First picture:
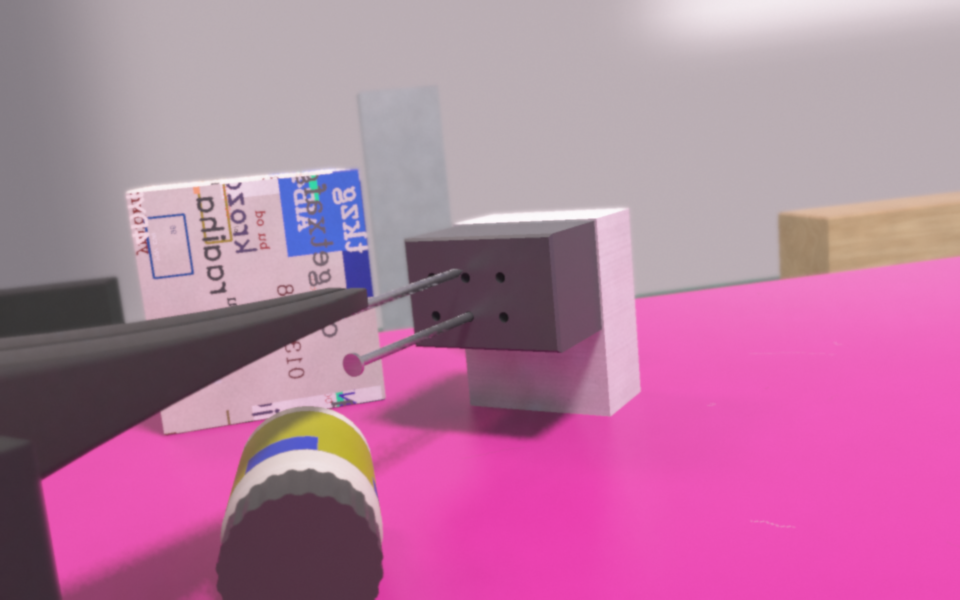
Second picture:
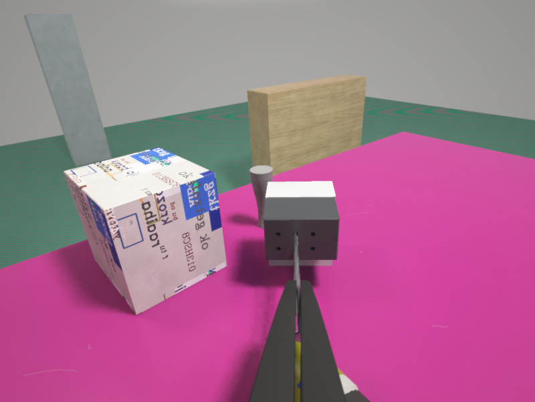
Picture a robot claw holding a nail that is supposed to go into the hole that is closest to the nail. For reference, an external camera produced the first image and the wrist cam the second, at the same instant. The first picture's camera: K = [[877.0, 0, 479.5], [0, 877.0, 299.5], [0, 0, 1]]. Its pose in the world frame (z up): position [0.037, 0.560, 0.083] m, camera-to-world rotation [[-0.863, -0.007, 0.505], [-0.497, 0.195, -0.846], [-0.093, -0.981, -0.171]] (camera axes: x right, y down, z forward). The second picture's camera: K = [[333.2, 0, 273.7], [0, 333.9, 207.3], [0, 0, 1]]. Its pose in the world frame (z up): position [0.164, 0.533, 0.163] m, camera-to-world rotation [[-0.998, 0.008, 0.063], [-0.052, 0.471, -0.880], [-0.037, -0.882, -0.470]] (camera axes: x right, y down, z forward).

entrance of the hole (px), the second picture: [295, 234]
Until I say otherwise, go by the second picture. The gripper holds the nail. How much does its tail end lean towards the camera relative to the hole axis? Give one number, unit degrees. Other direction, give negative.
-1
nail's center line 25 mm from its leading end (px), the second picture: [296, 256]
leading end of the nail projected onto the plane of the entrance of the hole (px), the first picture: [464, 270]
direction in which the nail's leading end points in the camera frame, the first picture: [0.47, -0.20, 0.86]
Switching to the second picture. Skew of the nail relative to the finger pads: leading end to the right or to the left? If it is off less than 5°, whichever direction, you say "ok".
ok
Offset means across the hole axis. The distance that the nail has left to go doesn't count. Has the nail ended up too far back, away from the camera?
No
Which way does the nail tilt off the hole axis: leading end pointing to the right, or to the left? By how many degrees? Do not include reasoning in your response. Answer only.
1° left
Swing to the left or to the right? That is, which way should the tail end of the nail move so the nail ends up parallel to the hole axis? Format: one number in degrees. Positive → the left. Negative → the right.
1
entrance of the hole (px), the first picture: [465, 277]
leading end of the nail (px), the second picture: [295, 232]
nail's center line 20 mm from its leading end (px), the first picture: [424, 284]
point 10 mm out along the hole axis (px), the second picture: [295, 243]
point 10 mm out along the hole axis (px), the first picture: [446, 284]
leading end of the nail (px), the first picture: [462, 270]
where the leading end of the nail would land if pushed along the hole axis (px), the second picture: [295, 231]
